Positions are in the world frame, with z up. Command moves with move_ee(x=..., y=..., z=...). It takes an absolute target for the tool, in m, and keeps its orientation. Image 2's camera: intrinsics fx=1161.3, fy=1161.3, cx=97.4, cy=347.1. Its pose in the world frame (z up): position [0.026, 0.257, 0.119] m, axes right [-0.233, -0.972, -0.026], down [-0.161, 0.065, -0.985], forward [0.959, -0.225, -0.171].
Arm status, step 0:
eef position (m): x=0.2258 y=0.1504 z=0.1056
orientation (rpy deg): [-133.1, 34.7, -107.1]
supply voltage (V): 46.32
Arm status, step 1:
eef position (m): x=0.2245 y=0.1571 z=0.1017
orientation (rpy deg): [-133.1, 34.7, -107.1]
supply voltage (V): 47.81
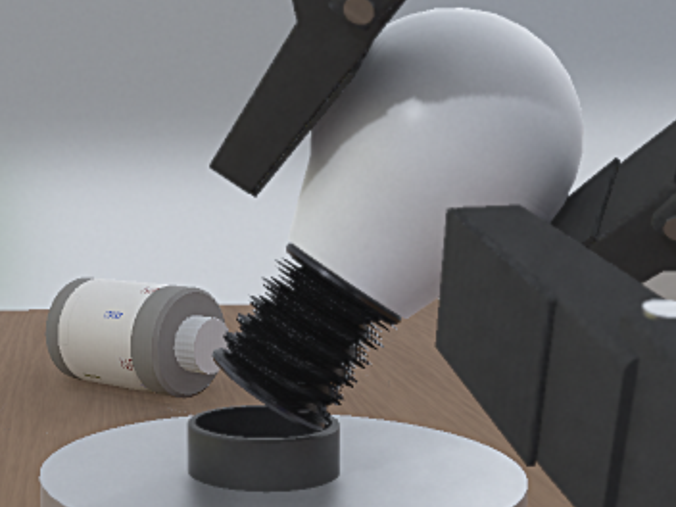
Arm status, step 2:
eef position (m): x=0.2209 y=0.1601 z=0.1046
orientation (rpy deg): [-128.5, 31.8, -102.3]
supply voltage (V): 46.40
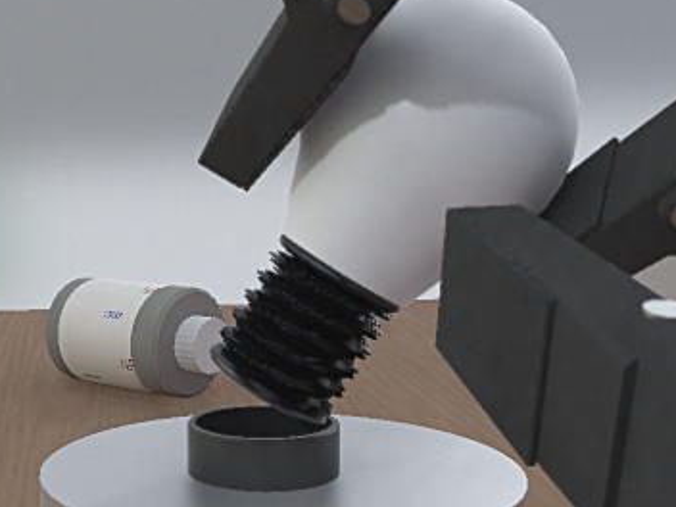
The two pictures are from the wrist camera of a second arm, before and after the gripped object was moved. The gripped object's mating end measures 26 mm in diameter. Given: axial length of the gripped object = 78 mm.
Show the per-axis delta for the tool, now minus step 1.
x=-0.0036 y=0.0030 z=0.0029
